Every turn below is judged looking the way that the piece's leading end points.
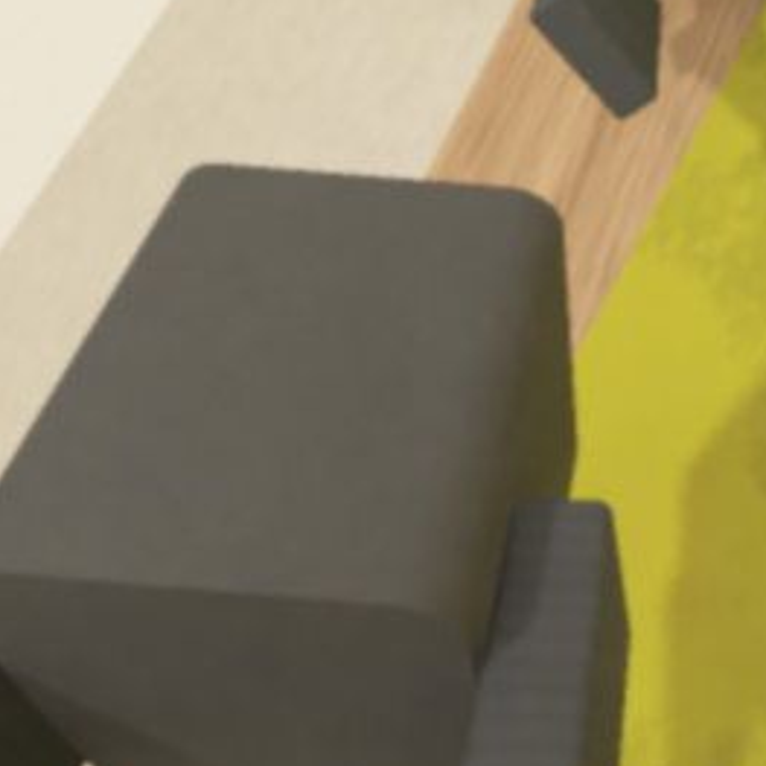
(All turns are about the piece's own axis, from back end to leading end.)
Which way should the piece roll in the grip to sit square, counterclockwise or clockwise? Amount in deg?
counterclockwise, 4.0 degrees
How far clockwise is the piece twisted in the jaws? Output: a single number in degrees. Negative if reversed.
4.0
